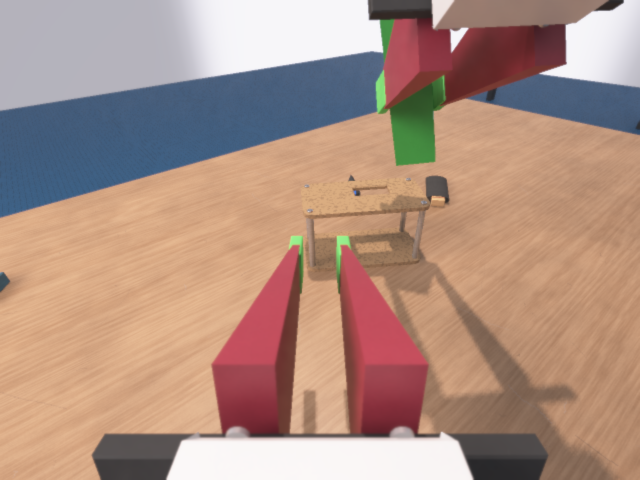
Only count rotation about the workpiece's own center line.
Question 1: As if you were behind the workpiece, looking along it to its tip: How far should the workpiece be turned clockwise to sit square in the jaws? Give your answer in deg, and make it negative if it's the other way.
-20
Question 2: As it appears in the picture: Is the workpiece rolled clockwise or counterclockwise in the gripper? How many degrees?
Clockwise, 20 degrees
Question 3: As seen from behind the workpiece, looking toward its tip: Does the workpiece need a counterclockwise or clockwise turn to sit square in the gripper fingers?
Counterclockwise
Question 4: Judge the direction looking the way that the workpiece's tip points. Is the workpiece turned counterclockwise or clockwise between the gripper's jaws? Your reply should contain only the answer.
Clockwise
